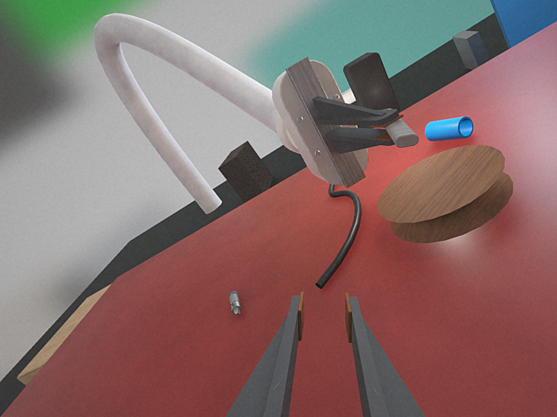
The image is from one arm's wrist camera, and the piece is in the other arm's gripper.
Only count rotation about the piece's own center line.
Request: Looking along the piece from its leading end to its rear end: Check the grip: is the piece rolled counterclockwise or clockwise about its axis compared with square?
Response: Clockwise
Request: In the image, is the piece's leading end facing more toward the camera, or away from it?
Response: Toward
